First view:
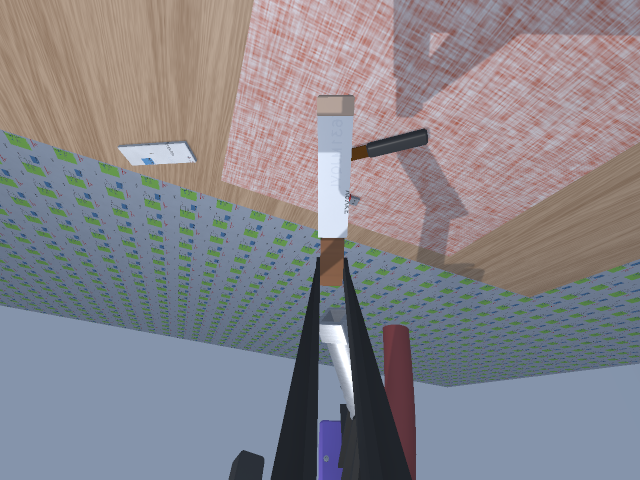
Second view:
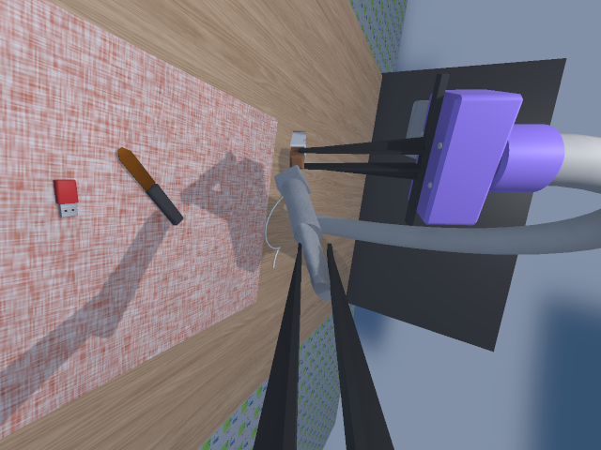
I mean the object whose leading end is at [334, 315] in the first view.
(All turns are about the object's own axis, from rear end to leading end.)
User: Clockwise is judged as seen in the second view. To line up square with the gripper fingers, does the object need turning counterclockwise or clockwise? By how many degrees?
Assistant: Clockwise, 24°
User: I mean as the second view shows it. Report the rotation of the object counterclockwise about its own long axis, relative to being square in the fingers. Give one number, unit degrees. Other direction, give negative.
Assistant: 24
